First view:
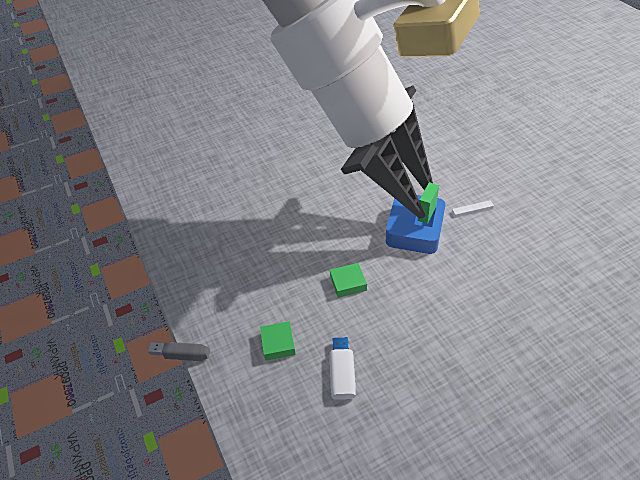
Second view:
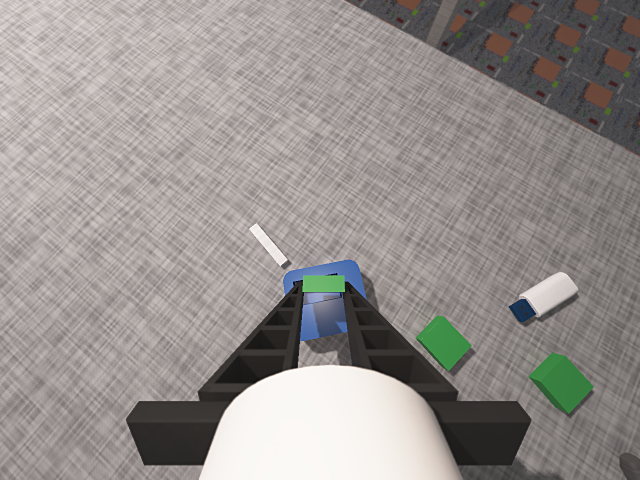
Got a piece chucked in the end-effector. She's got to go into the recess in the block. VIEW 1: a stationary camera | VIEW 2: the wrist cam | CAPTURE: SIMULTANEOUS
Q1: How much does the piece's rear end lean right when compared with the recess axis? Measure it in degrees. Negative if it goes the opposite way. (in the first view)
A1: 0
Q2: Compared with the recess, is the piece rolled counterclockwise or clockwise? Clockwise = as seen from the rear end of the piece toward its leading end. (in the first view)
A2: Clockwise
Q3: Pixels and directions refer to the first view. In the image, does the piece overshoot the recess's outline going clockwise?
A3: Yes.
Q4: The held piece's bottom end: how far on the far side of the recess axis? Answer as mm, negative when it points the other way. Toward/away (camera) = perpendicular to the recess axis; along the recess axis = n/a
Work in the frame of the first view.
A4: -4.2
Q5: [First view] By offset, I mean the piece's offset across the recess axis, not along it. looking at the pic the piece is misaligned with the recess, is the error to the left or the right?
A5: to the right
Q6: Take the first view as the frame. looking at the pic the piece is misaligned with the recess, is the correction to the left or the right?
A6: to the left
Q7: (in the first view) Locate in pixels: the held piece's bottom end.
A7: [427, 213]
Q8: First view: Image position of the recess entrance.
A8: [425, 213]
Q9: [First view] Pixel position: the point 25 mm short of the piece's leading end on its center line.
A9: [429, 193]
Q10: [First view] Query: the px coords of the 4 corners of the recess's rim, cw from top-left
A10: [418, 200], [437, 202], [432, 227], [413, 224]
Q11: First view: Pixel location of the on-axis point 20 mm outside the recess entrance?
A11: [427, 197]
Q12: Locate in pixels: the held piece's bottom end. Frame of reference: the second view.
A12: [322, 285]
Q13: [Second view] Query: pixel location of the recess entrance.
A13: [317, 289]
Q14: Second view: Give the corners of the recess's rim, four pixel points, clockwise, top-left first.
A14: [292, 281], [337, 272], [342, 297], [296, 306]
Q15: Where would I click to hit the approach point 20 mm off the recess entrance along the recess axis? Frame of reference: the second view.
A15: [317, 288]
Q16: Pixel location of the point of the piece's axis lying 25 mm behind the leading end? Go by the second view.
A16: [323, 283]
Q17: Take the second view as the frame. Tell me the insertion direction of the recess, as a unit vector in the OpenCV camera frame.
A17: [0.00, 0.23, 0.97]
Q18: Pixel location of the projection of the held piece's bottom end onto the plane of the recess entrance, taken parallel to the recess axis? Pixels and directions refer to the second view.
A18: [322, 285]
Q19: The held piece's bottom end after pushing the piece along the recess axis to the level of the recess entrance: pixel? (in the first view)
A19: [426, 216]
